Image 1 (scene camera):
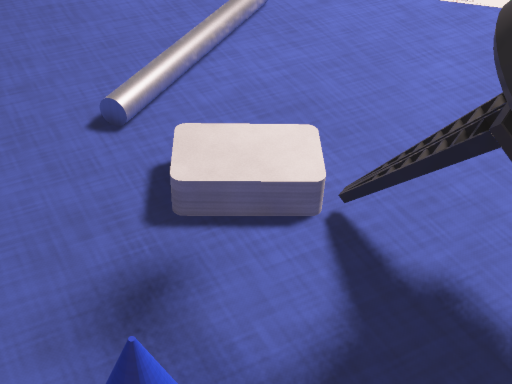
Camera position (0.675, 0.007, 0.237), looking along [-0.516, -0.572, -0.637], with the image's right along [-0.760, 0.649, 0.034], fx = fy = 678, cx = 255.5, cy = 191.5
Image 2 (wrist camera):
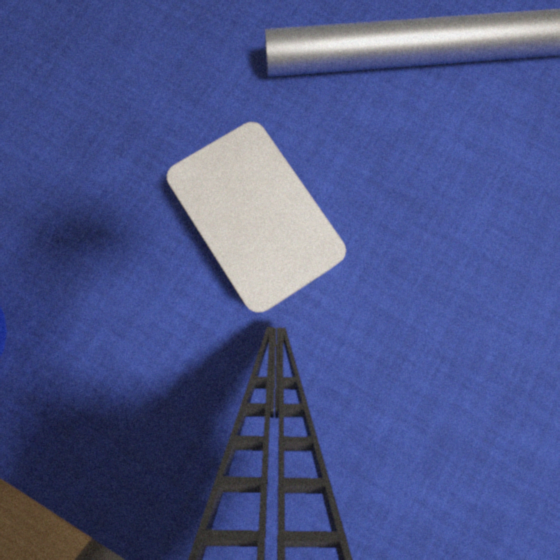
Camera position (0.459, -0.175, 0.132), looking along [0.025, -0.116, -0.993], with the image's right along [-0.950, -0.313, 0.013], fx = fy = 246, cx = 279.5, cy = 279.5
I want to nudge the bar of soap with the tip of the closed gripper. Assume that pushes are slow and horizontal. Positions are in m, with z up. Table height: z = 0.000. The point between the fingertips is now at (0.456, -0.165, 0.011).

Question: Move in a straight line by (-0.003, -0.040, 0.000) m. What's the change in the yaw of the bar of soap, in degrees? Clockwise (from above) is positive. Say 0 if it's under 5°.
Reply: -18
